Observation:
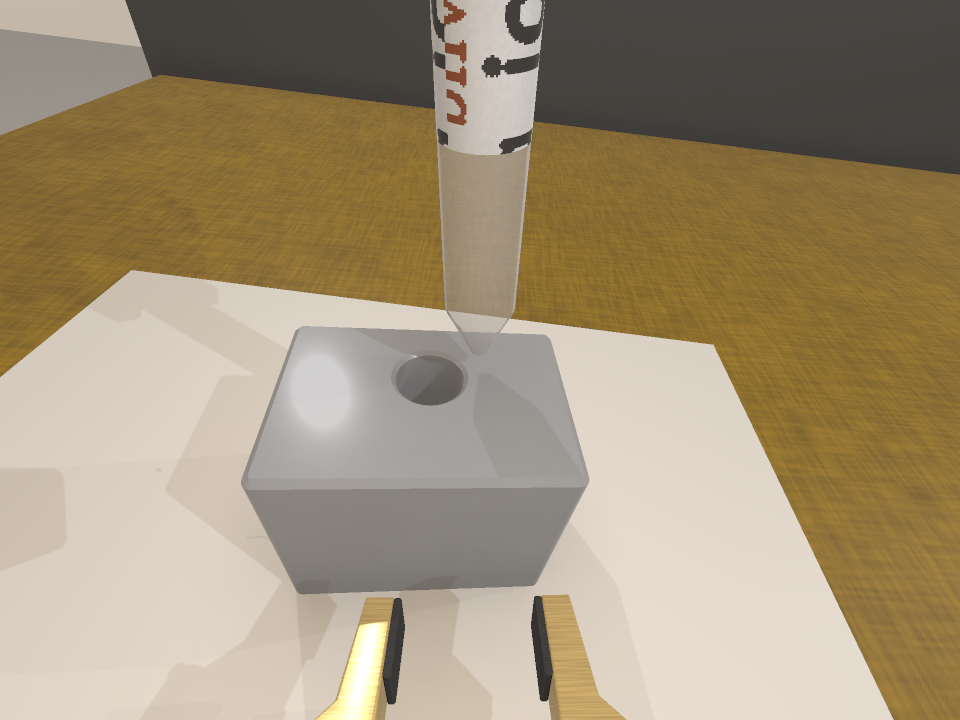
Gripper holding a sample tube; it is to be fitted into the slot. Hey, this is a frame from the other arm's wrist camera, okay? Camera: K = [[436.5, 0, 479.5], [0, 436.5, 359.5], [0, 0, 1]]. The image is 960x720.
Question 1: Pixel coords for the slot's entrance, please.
(430, 376)

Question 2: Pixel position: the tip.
(478, 349)

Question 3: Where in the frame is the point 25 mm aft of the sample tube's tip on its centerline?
(480, 283)

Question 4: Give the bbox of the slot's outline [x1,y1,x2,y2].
[395, 353, 464, 402]

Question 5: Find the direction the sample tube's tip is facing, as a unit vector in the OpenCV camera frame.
[-0.02, 0.70, 0.71]

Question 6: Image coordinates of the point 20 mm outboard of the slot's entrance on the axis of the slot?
(432, 326)

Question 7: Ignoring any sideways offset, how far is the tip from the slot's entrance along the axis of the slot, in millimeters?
6.6 mm

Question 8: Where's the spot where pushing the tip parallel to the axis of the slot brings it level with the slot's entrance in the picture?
(476, 364)

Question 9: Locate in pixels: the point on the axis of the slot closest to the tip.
(430, 361)

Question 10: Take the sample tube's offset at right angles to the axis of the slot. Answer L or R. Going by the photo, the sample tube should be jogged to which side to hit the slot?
L

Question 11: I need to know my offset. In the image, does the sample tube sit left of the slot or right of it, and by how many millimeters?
Right of it, 14.2 mm

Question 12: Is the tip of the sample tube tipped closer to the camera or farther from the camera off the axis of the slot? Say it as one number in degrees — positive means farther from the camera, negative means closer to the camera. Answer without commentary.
2.0

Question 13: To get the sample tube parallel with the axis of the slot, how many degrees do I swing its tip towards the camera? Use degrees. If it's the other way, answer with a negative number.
2.0

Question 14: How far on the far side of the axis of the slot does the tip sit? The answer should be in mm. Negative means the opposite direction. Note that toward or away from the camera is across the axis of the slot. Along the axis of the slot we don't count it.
6.9

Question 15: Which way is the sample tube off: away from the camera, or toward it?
away

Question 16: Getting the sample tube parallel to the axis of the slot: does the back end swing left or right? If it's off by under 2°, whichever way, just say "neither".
Right
